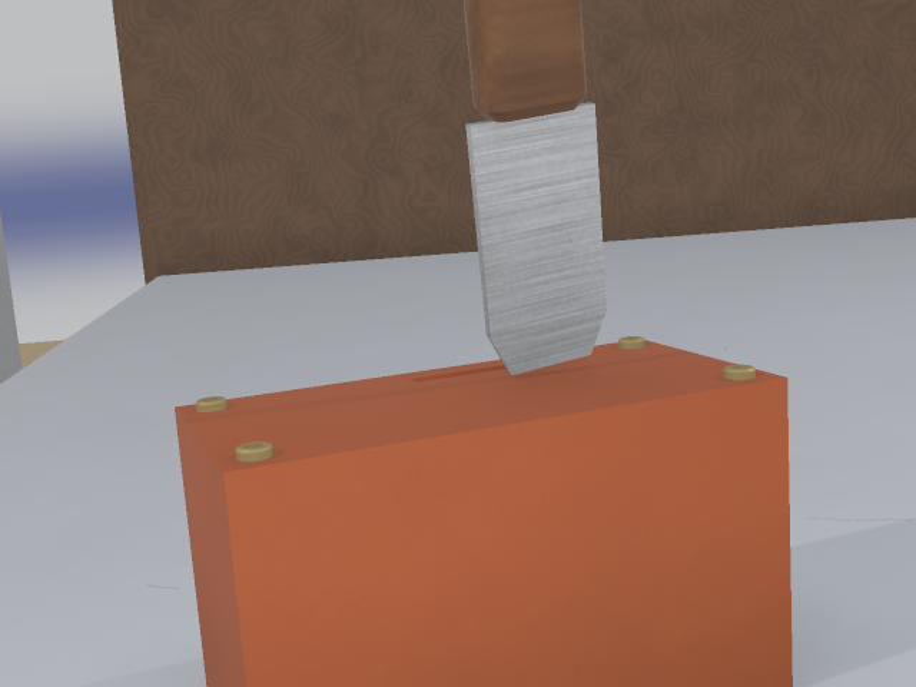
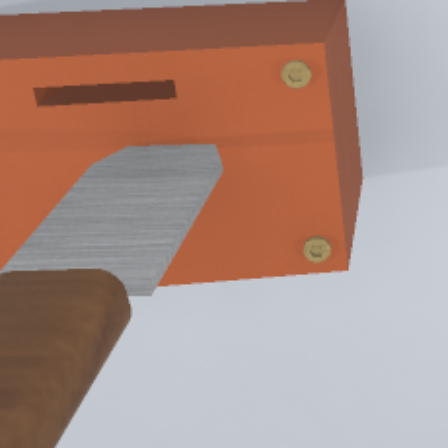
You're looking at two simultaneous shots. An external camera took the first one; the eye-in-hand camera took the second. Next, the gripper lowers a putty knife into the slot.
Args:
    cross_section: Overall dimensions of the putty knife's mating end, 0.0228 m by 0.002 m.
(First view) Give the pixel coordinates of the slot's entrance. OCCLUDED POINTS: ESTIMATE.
(475, 371)
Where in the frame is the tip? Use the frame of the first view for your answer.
(550, 364)
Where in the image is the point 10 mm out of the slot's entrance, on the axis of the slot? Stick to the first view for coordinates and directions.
(471, 318)
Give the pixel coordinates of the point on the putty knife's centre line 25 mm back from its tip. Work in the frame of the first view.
(540, 229)
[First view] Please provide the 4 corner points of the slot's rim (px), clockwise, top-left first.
(409, 379), (530, 361), (538, 364), (416, 382)
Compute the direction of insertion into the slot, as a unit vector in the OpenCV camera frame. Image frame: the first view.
[0.07, 0.98, 0.18]
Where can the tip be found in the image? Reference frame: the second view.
(172, 147)
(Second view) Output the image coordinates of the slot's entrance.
(105, 93)
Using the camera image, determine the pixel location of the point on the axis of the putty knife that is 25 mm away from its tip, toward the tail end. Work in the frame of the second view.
(121, 218)
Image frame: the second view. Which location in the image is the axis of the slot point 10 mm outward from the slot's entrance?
(87, 107)
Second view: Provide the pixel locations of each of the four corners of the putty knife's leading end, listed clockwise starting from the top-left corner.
(128, 146), (215, 143), (216, 148), (129, 150)
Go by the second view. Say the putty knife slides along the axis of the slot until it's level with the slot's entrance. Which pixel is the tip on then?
(174, 144)
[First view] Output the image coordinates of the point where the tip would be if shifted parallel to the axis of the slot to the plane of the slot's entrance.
(551, 373)
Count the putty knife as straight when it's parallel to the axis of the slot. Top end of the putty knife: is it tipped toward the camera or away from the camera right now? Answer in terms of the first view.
toward
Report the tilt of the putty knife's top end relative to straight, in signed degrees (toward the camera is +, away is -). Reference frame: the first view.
+11°
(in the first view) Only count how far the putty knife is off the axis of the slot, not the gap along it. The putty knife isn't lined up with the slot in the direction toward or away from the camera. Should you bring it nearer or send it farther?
Farther
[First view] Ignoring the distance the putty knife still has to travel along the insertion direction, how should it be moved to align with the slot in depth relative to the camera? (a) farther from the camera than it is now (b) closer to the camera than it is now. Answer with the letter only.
a
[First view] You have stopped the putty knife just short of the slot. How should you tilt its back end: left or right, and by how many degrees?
Right, 2°
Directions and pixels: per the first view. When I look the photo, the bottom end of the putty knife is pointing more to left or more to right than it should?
right
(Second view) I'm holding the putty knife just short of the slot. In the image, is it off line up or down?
down
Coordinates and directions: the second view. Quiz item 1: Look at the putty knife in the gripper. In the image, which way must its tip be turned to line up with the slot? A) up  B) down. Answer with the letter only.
B
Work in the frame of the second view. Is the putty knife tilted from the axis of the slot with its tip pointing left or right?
right
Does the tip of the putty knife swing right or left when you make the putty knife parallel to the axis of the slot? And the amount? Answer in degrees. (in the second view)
6° left
